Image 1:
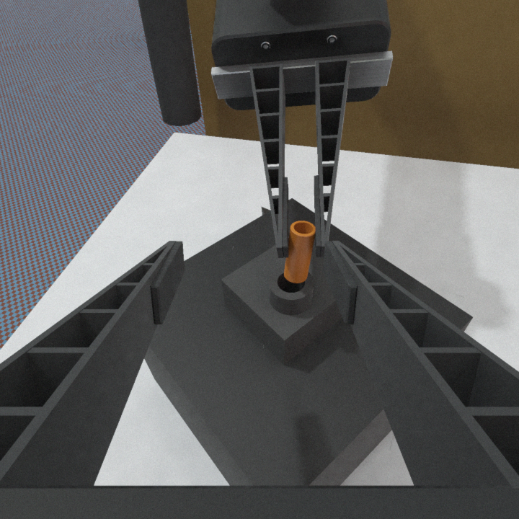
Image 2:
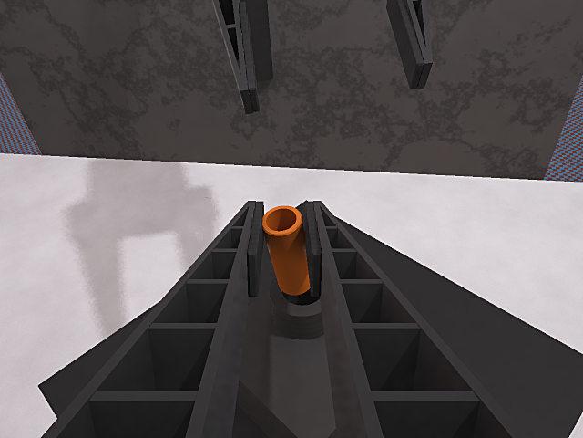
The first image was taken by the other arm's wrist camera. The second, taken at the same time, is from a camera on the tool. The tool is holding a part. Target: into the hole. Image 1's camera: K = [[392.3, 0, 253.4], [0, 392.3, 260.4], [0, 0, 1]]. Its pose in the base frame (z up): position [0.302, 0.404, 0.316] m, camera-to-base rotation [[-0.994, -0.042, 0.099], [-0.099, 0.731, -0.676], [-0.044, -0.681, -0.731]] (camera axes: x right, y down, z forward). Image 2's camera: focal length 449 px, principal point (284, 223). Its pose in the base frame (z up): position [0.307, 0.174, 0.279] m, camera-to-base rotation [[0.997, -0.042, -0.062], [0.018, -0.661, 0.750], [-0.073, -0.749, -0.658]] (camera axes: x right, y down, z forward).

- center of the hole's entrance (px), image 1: (291, 281)
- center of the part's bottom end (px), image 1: (295, 274)
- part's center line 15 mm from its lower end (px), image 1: (299, 252)
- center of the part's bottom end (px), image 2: (295, 280)
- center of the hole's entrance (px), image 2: (302, 288)
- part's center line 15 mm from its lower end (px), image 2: (288, 251)
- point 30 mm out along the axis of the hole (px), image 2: (298, 222)
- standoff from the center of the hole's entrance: 5.1 mm
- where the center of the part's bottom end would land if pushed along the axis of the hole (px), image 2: (296, 290)
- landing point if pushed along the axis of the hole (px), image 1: (295, 281)

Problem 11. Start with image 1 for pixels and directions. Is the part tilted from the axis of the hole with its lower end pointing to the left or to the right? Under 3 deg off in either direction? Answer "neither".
left

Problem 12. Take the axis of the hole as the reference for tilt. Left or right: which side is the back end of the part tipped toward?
Right

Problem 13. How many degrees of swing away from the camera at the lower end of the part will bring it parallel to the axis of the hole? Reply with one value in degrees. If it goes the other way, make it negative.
5.6

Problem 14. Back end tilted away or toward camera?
away

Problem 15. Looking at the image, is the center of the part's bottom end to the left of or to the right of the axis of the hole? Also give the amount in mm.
2.1 mm right

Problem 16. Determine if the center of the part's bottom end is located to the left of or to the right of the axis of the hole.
right

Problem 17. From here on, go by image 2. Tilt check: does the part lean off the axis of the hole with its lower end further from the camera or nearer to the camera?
further

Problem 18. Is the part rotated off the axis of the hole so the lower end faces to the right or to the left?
right
